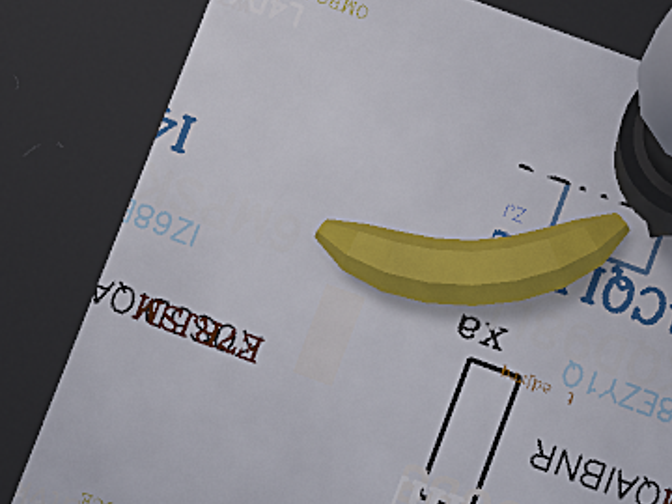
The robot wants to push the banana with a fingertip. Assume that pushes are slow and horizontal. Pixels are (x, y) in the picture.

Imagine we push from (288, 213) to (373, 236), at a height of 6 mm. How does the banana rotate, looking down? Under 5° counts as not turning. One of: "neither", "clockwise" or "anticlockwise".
neither
